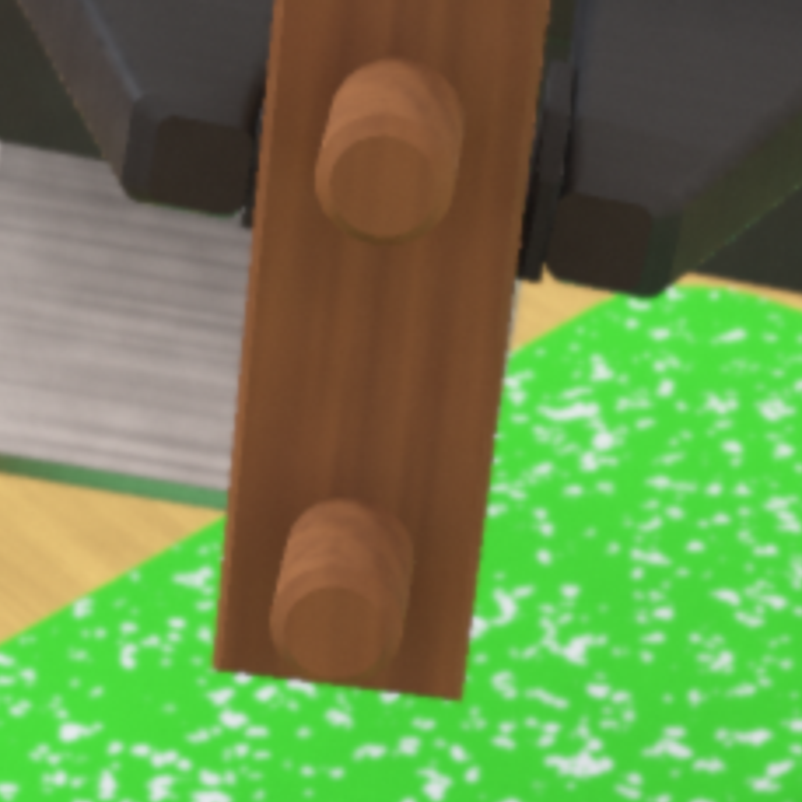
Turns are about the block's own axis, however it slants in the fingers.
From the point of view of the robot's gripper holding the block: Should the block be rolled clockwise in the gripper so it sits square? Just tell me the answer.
no
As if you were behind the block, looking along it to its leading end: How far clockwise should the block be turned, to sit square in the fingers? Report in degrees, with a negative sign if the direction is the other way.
-4
